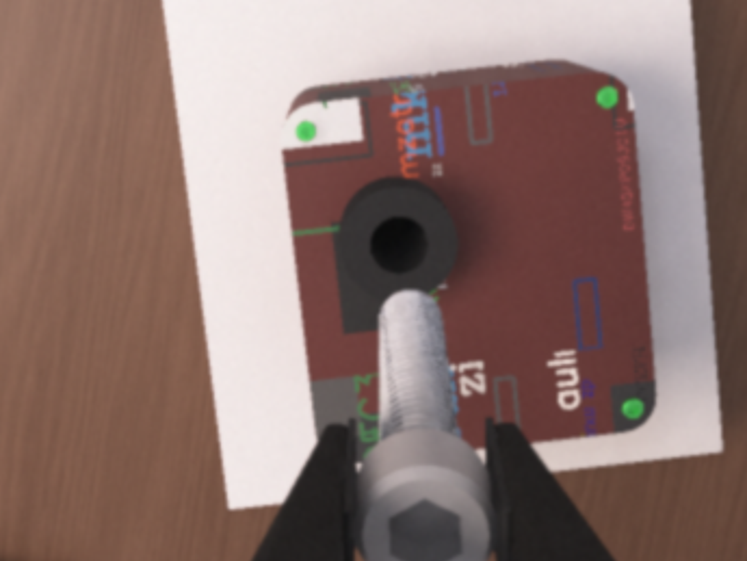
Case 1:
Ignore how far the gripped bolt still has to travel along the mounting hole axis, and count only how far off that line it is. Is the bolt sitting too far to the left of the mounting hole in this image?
Yes
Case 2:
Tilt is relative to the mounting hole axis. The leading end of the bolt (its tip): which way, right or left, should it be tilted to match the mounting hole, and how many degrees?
Left, 4°
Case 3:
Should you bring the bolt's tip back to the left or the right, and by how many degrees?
The left, 4°
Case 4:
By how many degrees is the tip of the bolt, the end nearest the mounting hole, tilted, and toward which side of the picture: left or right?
4° to the right
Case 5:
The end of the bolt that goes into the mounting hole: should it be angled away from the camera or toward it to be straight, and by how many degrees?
Away from the camera, 6°
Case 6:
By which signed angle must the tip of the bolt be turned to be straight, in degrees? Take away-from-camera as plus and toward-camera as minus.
+6°
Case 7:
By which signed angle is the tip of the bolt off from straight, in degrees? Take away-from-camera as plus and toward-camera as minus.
-6°
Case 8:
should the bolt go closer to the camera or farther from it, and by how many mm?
closer to the camera, 1.2 mm
